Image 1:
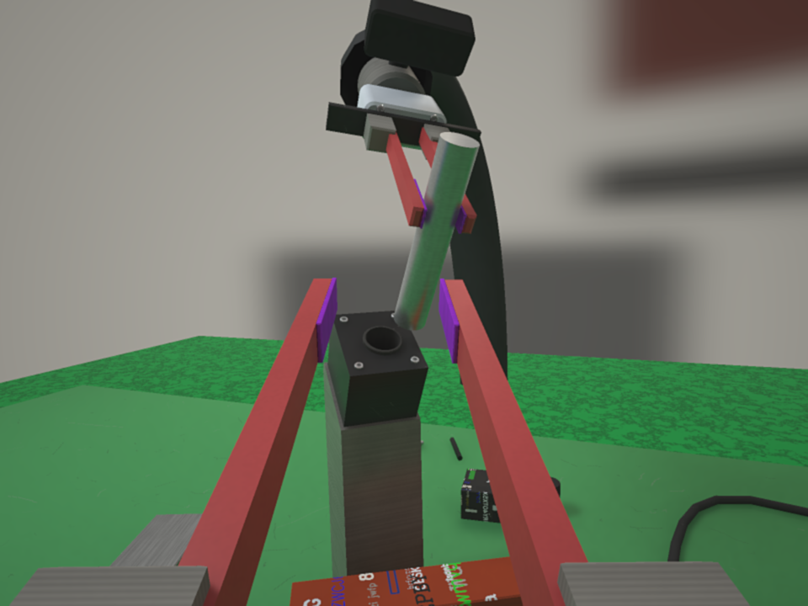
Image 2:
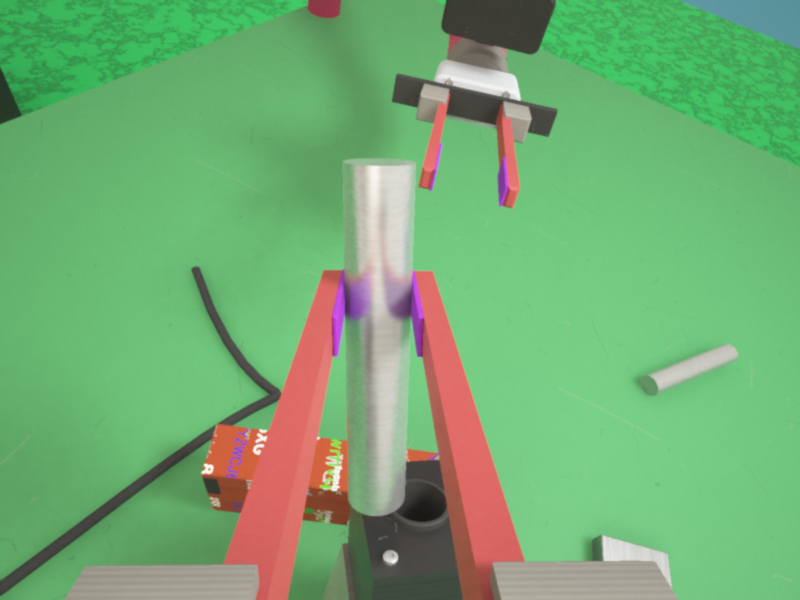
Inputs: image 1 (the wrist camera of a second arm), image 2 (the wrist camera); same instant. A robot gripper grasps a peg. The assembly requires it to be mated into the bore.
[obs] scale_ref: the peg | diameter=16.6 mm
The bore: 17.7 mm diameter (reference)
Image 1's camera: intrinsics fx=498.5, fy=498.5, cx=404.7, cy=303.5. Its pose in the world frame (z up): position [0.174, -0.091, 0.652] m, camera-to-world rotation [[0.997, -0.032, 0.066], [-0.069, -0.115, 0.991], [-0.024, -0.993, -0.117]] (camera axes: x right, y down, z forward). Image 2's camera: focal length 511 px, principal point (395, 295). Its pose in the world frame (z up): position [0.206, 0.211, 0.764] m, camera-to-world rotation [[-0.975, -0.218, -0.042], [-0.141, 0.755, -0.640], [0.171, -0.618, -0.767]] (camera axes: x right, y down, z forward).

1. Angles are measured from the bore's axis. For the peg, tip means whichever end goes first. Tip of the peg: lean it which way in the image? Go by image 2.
Left

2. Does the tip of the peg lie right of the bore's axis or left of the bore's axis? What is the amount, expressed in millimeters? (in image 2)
Left, 12.7 mm

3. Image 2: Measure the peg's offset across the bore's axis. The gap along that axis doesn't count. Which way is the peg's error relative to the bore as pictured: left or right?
Left

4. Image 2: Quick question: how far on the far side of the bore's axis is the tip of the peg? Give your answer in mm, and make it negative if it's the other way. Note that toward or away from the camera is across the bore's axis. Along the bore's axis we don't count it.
-8.0

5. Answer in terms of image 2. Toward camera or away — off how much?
8.0 mm toward the camera.

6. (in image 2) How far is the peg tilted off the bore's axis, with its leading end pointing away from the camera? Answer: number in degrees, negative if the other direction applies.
1
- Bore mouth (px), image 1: (383, 338)
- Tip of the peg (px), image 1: (409, 320)
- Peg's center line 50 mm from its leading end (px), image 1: (433, 234)
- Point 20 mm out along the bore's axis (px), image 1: (388, 307)
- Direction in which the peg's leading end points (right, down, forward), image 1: [-0.21, 0.79, 0.57]
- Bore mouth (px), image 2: (418, 500)
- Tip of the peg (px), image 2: (376, 494)
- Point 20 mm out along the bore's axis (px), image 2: (425, 446)
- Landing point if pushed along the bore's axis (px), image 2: (374, 514)
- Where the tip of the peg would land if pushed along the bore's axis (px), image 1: (407, 330)
